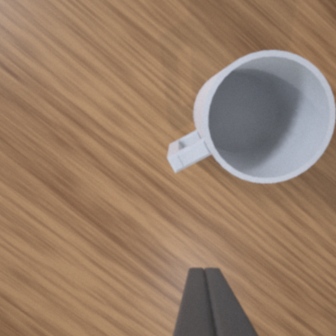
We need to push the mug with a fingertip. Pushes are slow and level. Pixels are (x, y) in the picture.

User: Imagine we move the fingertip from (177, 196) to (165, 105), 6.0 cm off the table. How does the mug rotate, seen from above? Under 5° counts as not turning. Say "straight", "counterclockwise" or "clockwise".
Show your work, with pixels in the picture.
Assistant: In the picture, it goes mostly up.
The center of mass is at (240, 118). Projected to the push's height, it's at (244, 119).
The push's line passes left of the center of mass.
Pushing up, left of the center of mass, turns it clockwise.
Answer: clockwise
